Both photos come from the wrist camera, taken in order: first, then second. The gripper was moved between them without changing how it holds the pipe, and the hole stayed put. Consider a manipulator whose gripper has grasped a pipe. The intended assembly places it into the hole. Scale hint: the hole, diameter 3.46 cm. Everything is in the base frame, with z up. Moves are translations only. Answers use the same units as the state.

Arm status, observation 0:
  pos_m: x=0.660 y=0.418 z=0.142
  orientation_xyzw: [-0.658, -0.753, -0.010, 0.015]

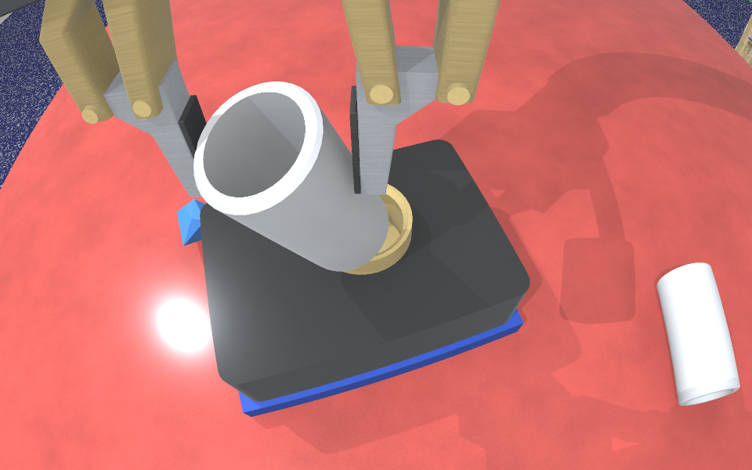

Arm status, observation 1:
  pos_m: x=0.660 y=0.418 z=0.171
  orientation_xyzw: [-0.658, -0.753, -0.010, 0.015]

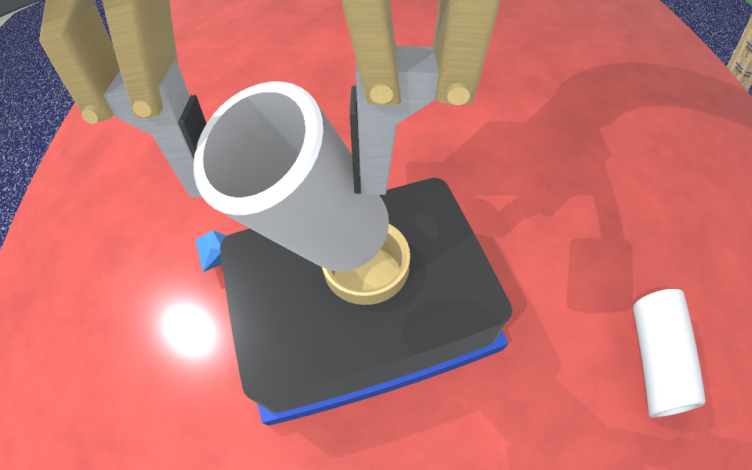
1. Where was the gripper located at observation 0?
x=0.660 y=0.418 z=0.142
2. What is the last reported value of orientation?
[-0.658, -0.753, -0.010, 0.015]
